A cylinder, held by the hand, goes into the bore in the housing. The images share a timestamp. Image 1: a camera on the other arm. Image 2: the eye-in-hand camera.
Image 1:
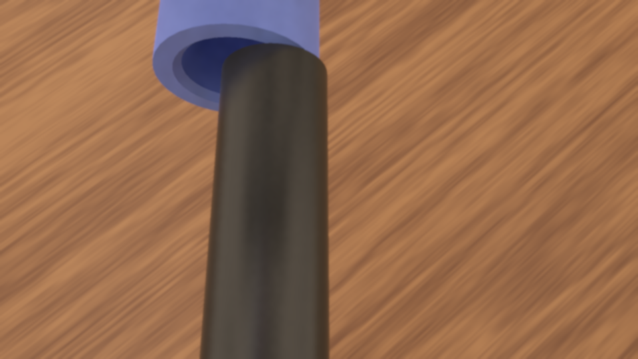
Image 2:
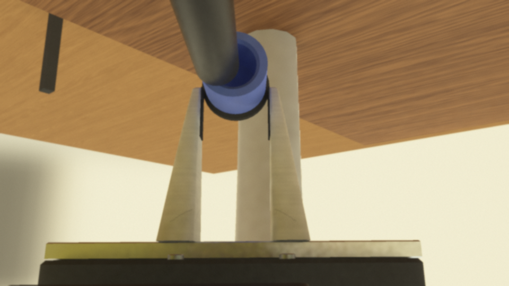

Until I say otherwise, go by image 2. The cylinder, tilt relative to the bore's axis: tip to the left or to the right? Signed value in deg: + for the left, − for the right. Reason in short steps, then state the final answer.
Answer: Tip at (216, 64)
30 mm back along its center line: (207, 23)
If it were straight, that would be at (208, 23)
The difference has a component of 0.2 px to the left
At about 3.64 px/mm, that's 0.2 / 3.64 = 0.1 mm
Its rear end leans asin(0.1 / 30) = 0° that way
Answer: 0
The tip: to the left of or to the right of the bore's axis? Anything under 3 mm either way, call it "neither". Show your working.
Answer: Tip at (216, 64), bore at (233, 63)
Gap along the axis ≈ 0.2 mm
Pushed straight in, it lands at (216, 64)
Its miss has a component of 16.1 px to the left
Scale that way ≈ 2.9 px/mm
Offset = 16.1 / 2.9 = 5.6 mm
Answer: left
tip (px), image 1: (274, 74)
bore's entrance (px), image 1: (237, 75)
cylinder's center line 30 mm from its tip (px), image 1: (267, 280)
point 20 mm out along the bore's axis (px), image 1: (229, 204)
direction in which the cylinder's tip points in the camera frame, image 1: [0.00, -0.93, 0.36]
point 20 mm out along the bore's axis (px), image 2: (230, 37)
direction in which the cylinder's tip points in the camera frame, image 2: [0.00, 0.19, 0.98]
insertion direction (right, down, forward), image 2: [0.00, 0.20, 0.98]
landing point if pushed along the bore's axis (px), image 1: (275, 73)
